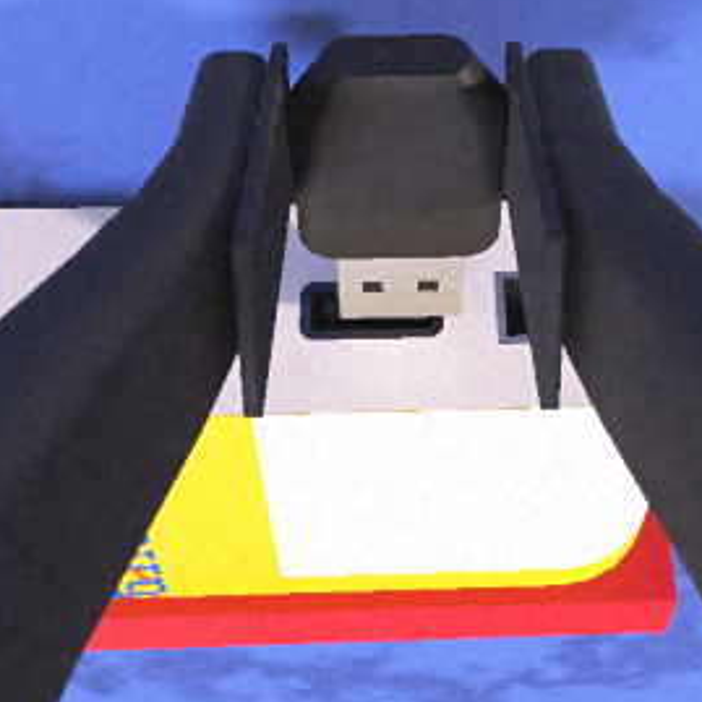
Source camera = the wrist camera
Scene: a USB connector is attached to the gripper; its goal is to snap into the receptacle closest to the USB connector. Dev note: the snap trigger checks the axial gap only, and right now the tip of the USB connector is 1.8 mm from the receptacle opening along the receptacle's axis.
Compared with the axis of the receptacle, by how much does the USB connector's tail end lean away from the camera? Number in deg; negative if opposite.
0.3
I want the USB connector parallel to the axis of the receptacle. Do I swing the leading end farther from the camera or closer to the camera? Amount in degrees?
0.3° farther
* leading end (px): (400, 299)
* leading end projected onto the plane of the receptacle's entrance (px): (400, 309)
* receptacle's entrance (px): (371, 309)
